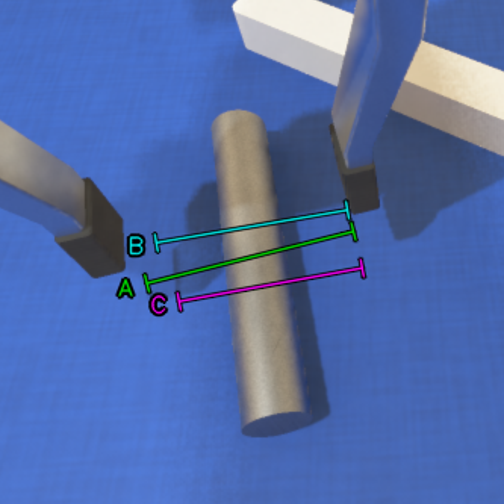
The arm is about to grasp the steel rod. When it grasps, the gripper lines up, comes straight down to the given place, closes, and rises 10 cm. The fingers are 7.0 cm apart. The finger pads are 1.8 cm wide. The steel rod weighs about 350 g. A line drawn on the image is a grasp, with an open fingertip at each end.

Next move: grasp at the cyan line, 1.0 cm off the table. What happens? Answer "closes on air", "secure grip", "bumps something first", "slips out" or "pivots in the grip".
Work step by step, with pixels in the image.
Open fingertips: (156, 242) and (347, 210)
Way in: clear.
The fingers overlap it by 1.1 cm from their tips.
Width at the pads: 2.1 cm
Once gripped, the pads press on it head-on.
Weight: about 350 g
Center of mass: (255, 256), 1.4 cm horizontally from the middle of where it's gripped
The pads can hold that.
Answer: secure grip
